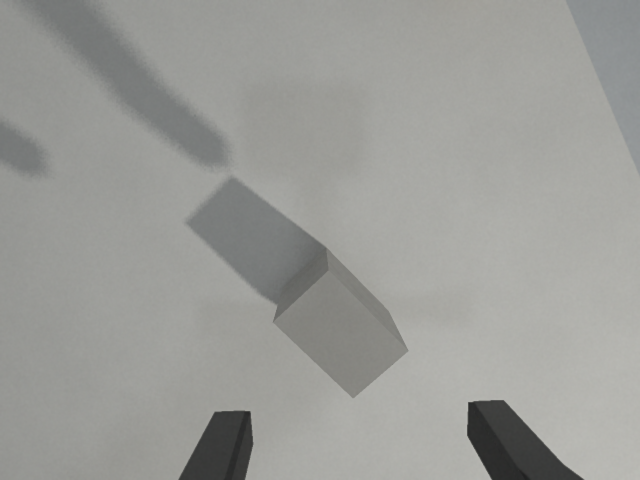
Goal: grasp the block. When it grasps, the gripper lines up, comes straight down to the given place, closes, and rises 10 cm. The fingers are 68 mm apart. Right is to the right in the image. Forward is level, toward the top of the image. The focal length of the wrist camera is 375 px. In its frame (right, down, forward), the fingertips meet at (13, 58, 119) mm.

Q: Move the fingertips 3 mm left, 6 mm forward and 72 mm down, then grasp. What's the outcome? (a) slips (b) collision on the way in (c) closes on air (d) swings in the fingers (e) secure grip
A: e

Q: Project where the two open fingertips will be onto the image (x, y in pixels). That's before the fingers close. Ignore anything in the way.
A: (270, 318) and (405, 313)

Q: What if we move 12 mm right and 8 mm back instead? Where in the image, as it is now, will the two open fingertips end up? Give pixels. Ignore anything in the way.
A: (291, 449) and (503, 440)

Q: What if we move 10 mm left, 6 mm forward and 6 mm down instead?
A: (225, 400) and (432, 392)

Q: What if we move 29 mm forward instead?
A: (249, 343) and (473, 333)

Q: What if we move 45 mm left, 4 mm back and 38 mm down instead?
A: (160, 374) and (323, 367)
